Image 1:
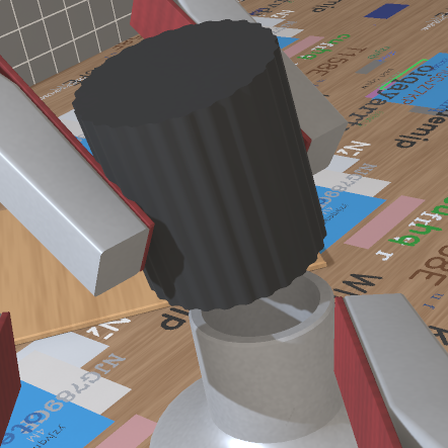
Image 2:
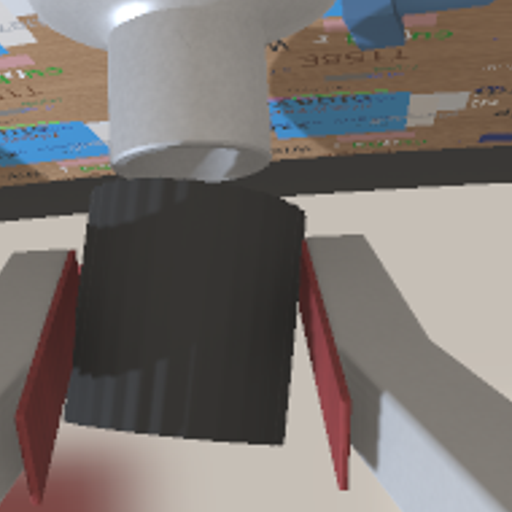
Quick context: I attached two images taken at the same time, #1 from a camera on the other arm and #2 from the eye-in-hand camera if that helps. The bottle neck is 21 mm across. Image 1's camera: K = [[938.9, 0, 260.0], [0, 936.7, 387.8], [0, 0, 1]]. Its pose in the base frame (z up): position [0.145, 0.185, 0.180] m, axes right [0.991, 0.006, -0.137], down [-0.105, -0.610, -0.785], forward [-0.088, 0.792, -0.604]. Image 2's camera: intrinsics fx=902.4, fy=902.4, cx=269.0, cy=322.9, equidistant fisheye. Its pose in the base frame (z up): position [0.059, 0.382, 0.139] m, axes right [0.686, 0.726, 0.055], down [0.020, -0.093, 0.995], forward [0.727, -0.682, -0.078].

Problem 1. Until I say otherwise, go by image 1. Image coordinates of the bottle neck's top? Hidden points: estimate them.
(260, 302)
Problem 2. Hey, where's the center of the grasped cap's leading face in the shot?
(235, 250)
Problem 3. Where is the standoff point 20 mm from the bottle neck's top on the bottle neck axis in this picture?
(239, 173)
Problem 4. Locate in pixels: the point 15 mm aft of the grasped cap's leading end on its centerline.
(204, 159)
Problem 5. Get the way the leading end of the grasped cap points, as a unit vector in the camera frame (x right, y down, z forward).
[0.26, 0.70, 0.66]
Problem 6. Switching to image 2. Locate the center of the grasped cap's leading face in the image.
(198, 206)
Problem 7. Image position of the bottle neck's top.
(190, 165)
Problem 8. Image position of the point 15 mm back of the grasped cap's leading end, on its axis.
(184, 328)
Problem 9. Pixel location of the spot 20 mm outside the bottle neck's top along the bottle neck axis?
(197, 320)
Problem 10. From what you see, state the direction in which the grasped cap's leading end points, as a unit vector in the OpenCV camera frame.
[0.10, -0.99, 0.10]
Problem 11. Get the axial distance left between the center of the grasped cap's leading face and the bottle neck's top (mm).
6.5
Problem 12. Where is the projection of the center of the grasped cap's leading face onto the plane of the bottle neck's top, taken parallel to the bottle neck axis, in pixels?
(196, 155)
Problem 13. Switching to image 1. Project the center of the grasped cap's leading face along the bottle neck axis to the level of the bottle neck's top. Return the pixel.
(242, 289)
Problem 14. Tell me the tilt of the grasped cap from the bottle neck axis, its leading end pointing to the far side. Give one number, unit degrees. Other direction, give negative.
5
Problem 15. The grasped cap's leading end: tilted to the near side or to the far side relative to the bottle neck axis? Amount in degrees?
5° to the far side
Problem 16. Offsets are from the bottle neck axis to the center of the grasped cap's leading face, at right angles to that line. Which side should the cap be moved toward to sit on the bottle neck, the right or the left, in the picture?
right
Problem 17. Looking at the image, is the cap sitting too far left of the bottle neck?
Yes
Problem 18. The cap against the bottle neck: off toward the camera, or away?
away
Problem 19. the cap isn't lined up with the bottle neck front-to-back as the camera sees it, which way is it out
back, away from the camera
